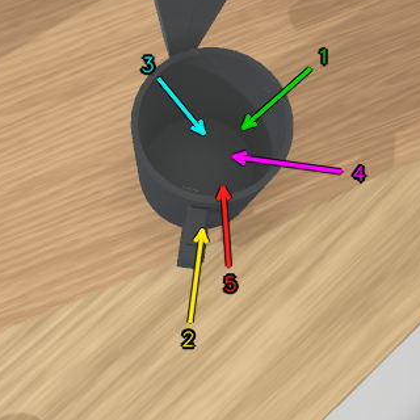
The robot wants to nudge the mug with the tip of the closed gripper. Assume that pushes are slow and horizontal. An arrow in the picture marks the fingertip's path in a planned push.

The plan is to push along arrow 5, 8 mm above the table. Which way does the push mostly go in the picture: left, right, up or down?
up

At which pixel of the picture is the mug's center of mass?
(201, 163)

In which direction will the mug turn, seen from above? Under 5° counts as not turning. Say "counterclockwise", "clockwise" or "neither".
counterclockwise
